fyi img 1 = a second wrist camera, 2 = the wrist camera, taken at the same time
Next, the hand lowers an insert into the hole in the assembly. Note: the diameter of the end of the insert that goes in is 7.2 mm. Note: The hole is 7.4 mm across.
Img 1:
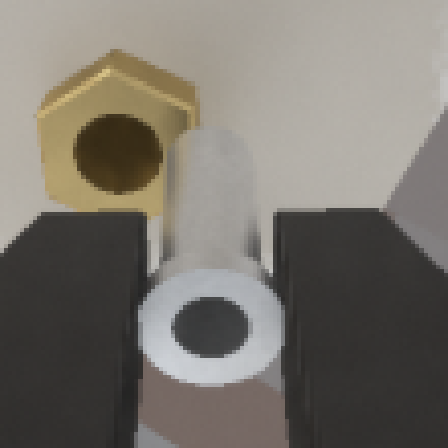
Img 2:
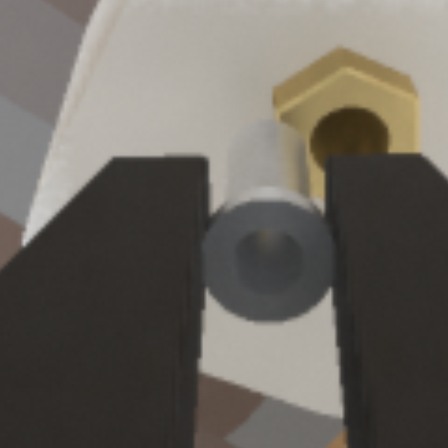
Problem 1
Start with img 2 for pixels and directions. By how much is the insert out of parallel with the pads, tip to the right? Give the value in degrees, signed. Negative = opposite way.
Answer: 0
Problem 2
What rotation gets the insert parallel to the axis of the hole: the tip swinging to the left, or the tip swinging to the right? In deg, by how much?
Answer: 2 deg left
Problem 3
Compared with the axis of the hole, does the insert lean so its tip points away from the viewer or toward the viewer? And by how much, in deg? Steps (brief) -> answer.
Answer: If it were straight, the insert would be seen about 29° from end-on
It's seen about 22° from end-on
Its tail end leans 29 - 22 = 7° toward the viewer, so its tip points away from the viewer
So: 7 deg away
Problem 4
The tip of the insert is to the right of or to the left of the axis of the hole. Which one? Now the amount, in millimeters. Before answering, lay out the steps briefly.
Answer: Tip at x=267, y=157, hole at x=349, y=142
Gap along the axis ≈ 2.0 mm
Pushed straight in, it lands at x=266, y=146
Its miss has a component of 83.0 px to the left
Scale that way ≈ 10.98 px/mm
Offset = 83.0 / 10.98 = 7.6 mm
So: 7.6 mm left
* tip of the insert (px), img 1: x=209, y=164
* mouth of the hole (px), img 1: x=118, y=154
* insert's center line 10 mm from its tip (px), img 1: x=210, y=239
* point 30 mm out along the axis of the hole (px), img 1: x=53, y=376
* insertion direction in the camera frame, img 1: [0.05, -0.36, 0.93]
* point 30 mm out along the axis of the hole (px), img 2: x=411, y=365
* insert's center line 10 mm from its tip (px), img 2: x=267, y=204
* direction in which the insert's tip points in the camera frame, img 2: [0.00, -0.26, 0.97]
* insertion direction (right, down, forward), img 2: [-0.05, -0.38, 0.93]
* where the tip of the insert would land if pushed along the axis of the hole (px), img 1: x=210, y=154
